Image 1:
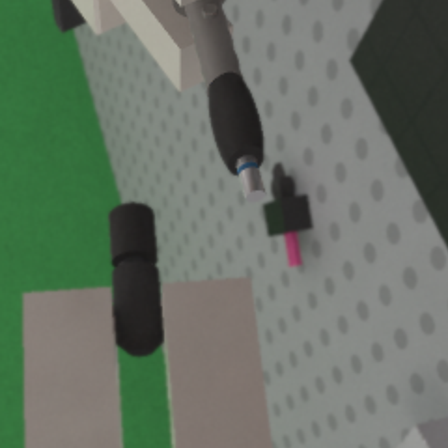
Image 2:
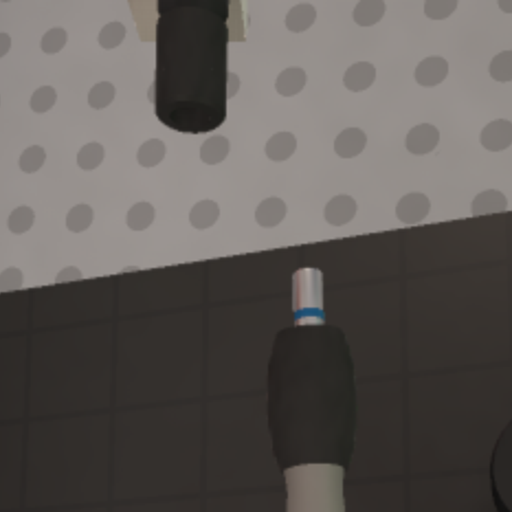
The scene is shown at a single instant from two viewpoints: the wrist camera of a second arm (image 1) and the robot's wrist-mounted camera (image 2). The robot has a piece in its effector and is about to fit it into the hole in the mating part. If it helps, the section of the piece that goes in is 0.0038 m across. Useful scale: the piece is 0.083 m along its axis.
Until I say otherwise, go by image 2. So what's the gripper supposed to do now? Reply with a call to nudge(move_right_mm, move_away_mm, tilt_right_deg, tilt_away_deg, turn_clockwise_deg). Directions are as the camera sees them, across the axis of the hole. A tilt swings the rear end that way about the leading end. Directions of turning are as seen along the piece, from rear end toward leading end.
nudge(-14.0, -21.2, -4, 6, 0)
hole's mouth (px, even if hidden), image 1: (131, 212)
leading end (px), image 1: (255, 196)
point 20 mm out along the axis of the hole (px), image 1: (124, 109)
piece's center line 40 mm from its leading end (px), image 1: (210, 32)
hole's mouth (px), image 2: (190, 117)
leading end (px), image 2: (307, 274)
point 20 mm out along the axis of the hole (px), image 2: (185, 314)
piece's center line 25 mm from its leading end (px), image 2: (314, 467)
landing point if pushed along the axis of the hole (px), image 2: (309, 207)
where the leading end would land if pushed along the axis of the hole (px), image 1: (261, 237)
